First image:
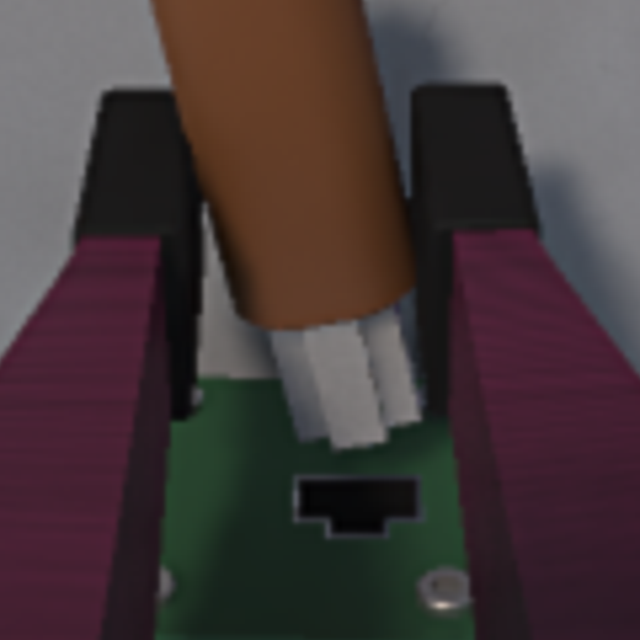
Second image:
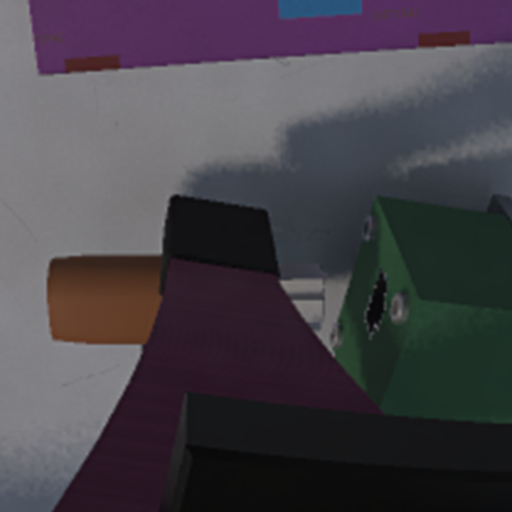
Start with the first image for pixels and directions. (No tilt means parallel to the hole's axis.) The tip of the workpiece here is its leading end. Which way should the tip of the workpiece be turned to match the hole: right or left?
Left
